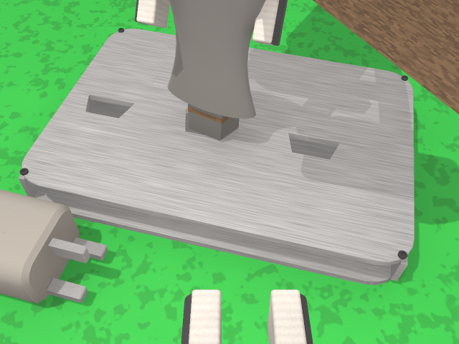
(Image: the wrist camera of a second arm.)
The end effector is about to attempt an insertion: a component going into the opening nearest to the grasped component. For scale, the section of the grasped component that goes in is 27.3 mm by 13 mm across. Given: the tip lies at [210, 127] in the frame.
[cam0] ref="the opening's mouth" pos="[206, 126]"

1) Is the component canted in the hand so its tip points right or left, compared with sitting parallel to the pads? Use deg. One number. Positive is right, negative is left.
0

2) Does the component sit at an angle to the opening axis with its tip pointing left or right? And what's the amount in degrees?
left, 1 degree

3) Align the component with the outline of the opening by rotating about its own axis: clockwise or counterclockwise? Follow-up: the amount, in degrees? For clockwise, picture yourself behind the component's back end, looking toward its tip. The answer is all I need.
counterclockwise, 13 degrees

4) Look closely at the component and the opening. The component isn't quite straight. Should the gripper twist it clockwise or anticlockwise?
anticlockwise

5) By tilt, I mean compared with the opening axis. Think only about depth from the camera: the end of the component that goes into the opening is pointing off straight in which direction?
Toward the camera

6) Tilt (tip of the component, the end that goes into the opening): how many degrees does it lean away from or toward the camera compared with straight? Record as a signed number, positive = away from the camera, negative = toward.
-2°

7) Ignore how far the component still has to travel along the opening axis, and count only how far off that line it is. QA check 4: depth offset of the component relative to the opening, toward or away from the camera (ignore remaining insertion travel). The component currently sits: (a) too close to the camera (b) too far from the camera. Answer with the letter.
a

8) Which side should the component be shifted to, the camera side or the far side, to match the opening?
The far side, 2.3 mm.
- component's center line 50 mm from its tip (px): [211, 47]
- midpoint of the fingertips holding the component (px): [207, 33]
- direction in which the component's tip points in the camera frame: [-0.04, 0.67, 0.75]
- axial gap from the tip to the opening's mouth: 1.0 mm
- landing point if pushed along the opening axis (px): [210, 129]
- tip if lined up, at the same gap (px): [206, 124]
